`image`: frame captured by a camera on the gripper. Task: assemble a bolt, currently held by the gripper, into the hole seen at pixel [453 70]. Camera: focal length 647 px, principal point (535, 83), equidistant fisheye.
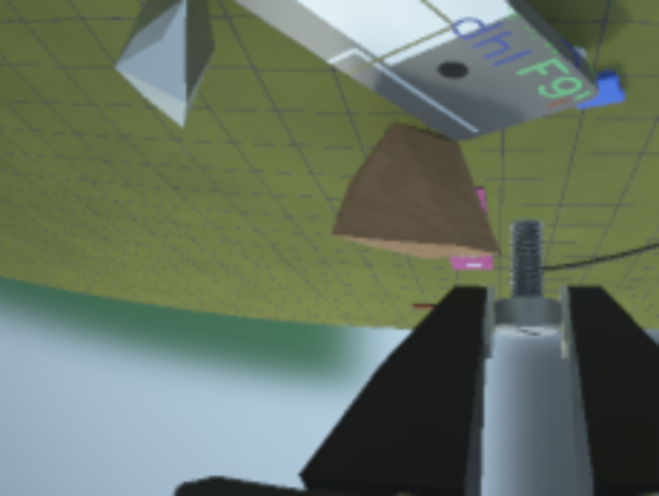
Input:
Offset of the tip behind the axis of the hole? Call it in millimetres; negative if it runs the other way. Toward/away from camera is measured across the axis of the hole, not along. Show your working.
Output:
Tip at (526, 223), hole at (453, 70)
Gap along the axis ≈ 40.9 mm
Pushed straight in, it lands at (525, 82)
Its miss has a component of 9.8 px away from the viewer
Scale that way ≈ 2.01 px/mm
Offset = 9.8 / 2.01 = 4.9 mm
Answer: 4.9
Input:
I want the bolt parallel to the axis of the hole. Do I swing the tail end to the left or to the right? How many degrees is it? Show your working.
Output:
Tip at (526, 223)
20 mm back along its center line: (527, 303)
If it were straight, that would be at (527, 303)
The difference has a component of 0.0 px to the left
At about 4.29 px/mm, that's 0.0 / 4.29 = 0.0 mm
Its tail end leans asin(0.0 / 20) = 0° that way
Answer: 0°
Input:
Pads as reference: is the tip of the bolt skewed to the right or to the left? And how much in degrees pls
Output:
0°
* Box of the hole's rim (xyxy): [437, 61, 469, 78]
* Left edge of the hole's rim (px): (437, 69)
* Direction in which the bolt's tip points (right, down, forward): [-0.01, -0.85, 0.53]
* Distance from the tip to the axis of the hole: 20.3 mm
